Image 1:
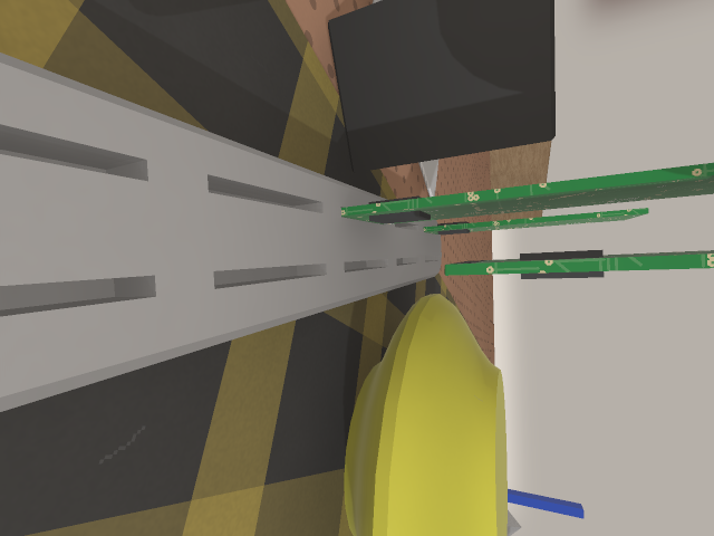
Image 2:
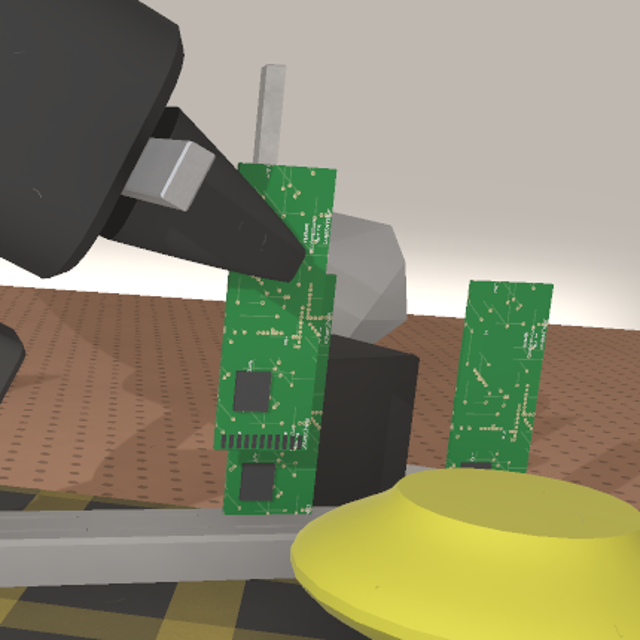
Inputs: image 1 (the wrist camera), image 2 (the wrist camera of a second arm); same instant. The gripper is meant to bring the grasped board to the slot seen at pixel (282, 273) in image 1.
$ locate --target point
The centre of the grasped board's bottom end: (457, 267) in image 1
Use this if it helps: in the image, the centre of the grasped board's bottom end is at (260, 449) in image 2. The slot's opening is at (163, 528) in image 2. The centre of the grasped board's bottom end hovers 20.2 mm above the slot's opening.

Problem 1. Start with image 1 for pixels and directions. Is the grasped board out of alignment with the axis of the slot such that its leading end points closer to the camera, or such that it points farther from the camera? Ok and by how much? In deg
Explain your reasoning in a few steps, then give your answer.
Leading end at (457, 267)
30 mm back along its center line: (677, 258)
If it were straight, that would be at (677, 258)
The difference has a component of 0.0 px farther from the camera
At about 2.85 px/mm, that's 0.0 / 2.85 = 0.0 mm
Its back end leans asin(0.0 / 30) = 0° that way
So: 0 deg
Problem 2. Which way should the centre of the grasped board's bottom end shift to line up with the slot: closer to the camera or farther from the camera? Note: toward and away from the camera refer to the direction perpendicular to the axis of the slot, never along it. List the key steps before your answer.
Image 1: leading end at (457, 267), slot at (282, 273)
Image 2: leading end at (260, 449), slot at (163, 528)
Let g be the gap along the axis, d the offset away from image 1's camera, and s the offset downward in image 1
s ≈ 0.0 mm
In image 1 it looks 30.0 mm out along the axis: 0.8 g + 0.59 d = 30.0
In image 2 it looks 22.4 mm across the axis (right is positive): 0.96 d + 0.28 s = 22.4
Solving: g = 20.3 mm, d = 23.3 mm
So: closer
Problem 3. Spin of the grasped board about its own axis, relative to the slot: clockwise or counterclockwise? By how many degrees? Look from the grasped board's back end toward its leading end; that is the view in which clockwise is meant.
0 deg
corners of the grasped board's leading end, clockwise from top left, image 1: (444, 264), (466, 261), (467, 268), (444, 275)
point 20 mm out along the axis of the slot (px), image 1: (424, 268)
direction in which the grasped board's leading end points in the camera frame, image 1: [-0.91, 0.04, 0.42]
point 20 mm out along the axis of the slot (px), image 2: (169, 449)
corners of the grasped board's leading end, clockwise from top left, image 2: (212, 448), (304, 449), (307, 450), (215, 450)
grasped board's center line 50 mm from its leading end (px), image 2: (280, 246)
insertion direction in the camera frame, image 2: [-0.07, 0.97, 0.23]
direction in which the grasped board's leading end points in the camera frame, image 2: [-0.07, 0.97, 0.23]
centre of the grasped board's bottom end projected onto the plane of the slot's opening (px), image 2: (253, 527)
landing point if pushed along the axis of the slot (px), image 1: (353, 270)
